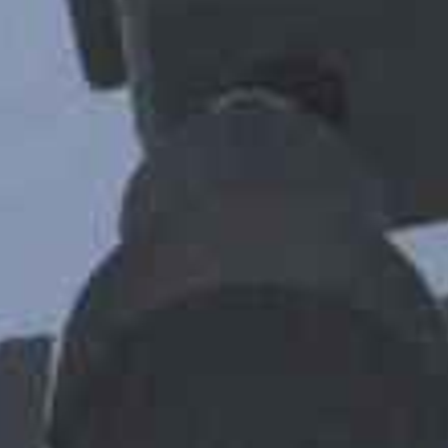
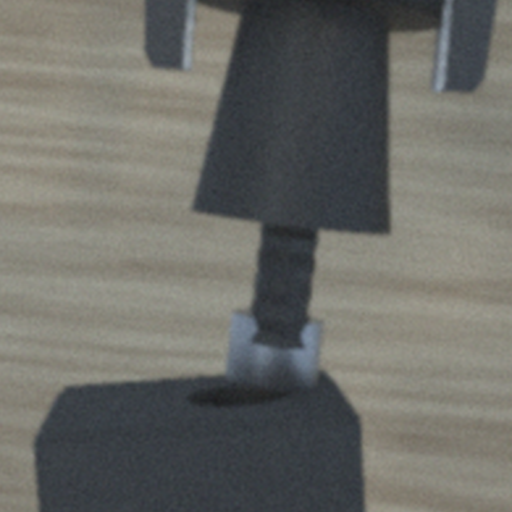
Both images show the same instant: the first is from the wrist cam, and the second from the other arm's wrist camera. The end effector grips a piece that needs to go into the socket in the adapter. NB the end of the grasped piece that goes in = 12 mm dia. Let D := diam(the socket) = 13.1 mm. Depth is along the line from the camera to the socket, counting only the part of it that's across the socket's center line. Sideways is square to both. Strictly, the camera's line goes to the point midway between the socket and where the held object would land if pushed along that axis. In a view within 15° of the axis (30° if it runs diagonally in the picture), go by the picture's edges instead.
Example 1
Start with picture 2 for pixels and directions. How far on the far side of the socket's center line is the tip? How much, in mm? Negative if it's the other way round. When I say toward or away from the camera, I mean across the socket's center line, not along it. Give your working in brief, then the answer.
Picture 2: tip at [270, 381], socket at [238, 394]
Picture 1: tip at [252, 141], socket at [288, 116]
Let g be the gap along the axis, d the offset away from picture 2's camera, and s the offset to the right in picture 2
s ≈ 4.2 mm
In picture 2 it looks 1.4 mm out along the axis: 0.98 g + 0.2 d = 1.4
In picture 1 it looks 0.4 mm out along the axis: 0.42 g + 0.83 d - 0.36 s = 0.4
Solving: g = 1.1 mm, d = 1.8 mm
So: 1.8

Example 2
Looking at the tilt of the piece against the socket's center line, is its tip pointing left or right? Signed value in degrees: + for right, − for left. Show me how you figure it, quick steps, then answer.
Tip at [270, 381]
30 mm back along its center line: [299, 148]
If it were straight, that would be at [256, 147]
The difference has a component of 42.6 px right
At about 7.95 px/mm, that's 42.6 / 7.95 = 5.4 mm
Its rear end leans asin(5.4 / 30) = 10° that way, so its tip points left
So: -10

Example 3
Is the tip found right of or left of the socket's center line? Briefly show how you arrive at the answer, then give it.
Tip at [270, 381], socket at [238, 394]
Gap along the axis ≈ 1.1 mm
Pushed straight in, it lands at [271, 390]
Its miss has a component of 32.6 px right
Scale that way ≈ 7.79 px/mm
Offset = 32.6 / 7.79 = 4.2 mm
So: Right
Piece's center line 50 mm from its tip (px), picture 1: [256, 394]
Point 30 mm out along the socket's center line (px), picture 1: [355, 237]
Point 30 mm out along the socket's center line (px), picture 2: [223, 158]
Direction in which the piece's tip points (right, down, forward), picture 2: [-0.12, 0.99, 0.12]
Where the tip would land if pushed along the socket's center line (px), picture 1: [250, 137]
